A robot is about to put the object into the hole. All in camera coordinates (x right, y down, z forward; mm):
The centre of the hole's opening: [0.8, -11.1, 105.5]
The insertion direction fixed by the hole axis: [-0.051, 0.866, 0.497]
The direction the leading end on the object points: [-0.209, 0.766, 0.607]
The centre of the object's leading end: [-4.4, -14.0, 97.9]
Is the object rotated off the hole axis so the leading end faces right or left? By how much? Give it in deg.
9° left
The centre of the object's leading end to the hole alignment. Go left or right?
right
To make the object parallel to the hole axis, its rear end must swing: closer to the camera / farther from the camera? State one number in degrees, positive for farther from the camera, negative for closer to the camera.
8
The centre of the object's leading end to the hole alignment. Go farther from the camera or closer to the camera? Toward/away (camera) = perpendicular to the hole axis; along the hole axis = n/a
farther
